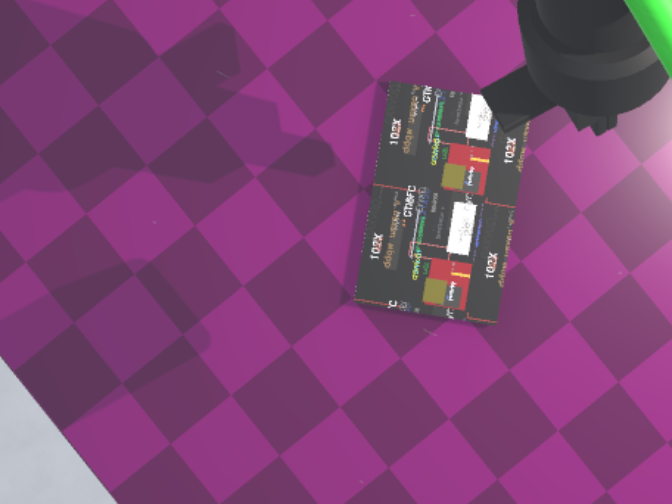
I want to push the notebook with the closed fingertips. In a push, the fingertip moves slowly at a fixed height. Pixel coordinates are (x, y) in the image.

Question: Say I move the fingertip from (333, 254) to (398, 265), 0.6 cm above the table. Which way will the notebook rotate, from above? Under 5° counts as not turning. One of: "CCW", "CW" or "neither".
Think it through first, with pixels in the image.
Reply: In the image, it goes mostly right.
The center of mass is at (443, 202).
The push's line passes below the center of mass.
Pushing right, below the center of mass, turns it counterclockwise.
Answer: CCW
